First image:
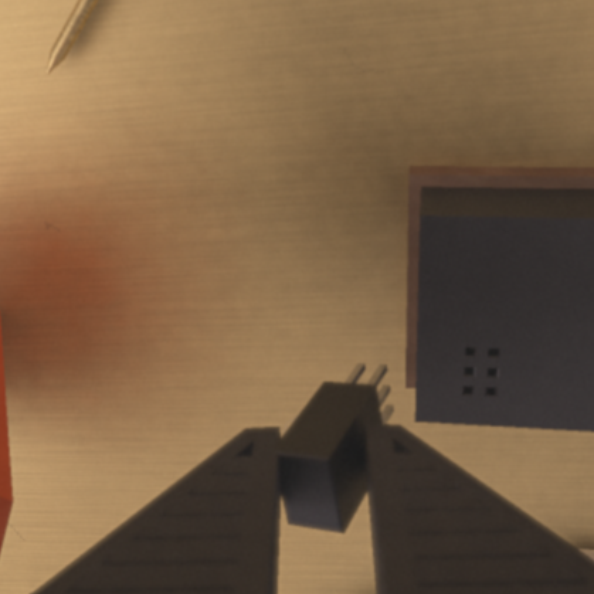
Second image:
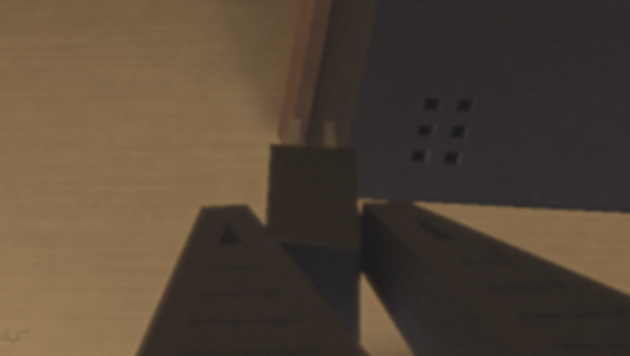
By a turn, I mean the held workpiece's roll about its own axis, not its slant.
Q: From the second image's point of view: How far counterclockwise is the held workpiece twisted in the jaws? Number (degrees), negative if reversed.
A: +9
